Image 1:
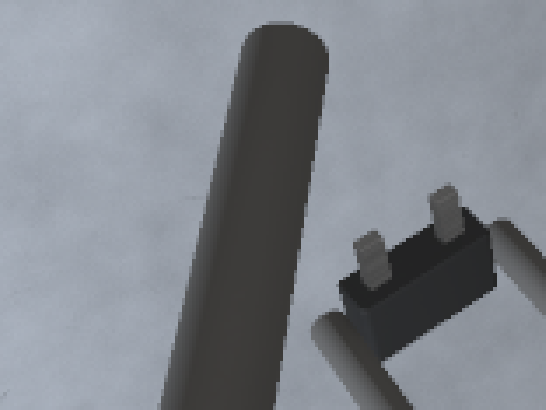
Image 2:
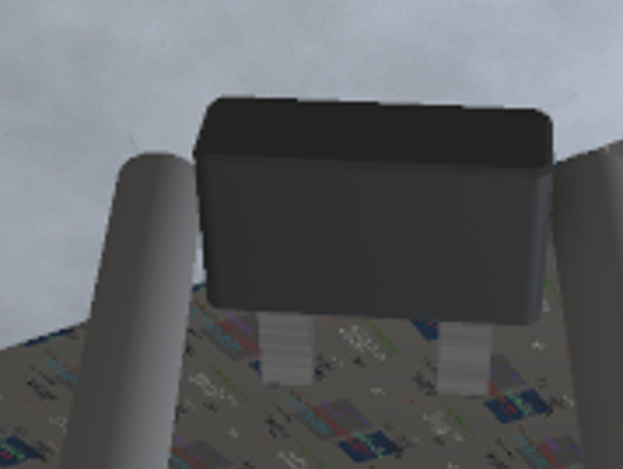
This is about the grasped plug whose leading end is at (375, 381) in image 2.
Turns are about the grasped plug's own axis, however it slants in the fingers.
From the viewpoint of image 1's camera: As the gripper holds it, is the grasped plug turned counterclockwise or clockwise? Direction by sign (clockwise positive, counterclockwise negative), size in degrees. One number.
-5
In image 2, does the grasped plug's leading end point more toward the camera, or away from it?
Away
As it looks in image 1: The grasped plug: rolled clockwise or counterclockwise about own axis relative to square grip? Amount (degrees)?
Counterclockwise, 5°
